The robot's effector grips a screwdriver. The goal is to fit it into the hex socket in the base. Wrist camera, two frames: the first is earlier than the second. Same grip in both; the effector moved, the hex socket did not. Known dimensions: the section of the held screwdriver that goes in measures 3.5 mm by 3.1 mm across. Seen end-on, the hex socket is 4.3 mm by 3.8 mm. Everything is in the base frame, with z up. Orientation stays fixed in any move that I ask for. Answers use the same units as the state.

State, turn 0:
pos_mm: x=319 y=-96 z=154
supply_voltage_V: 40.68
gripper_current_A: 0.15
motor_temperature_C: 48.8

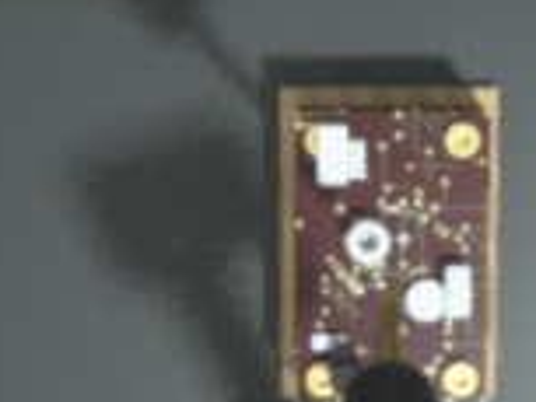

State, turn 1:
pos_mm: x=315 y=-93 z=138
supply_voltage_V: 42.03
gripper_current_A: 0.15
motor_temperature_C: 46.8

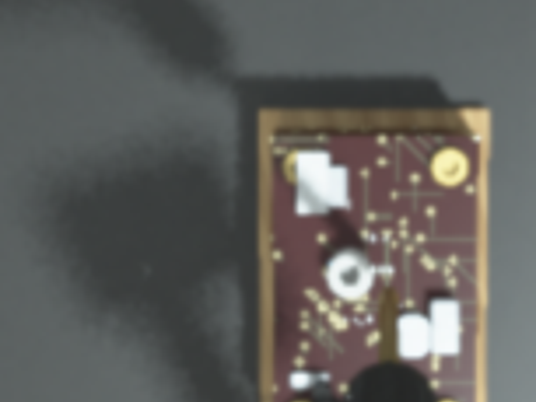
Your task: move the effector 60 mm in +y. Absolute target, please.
x=315 y=-33 z=138
